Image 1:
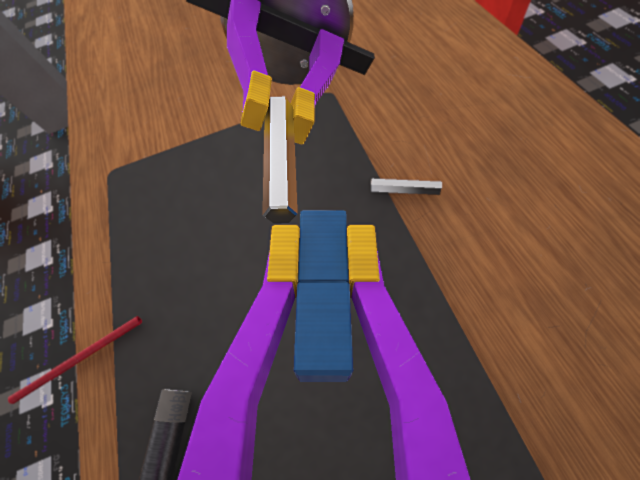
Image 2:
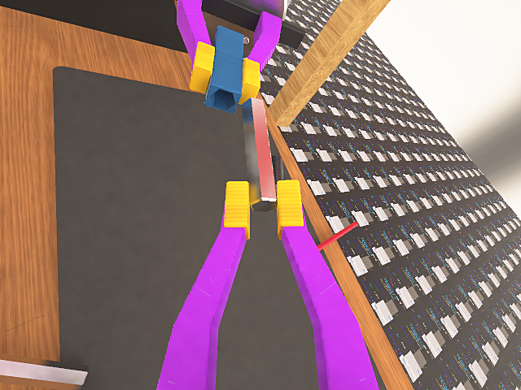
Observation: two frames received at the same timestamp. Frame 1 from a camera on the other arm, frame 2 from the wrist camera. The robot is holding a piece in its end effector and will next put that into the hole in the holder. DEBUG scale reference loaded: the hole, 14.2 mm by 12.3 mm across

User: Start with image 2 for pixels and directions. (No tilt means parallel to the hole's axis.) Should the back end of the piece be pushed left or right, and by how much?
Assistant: Left, 4°
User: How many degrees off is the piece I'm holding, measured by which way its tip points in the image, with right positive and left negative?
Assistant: -4°
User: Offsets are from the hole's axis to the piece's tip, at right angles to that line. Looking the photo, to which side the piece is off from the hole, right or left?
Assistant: Right
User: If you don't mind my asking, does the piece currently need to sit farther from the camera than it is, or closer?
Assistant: closer
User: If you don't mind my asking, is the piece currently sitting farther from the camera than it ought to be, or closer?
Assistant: farther
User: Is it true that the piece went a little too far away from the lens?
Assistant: Yes
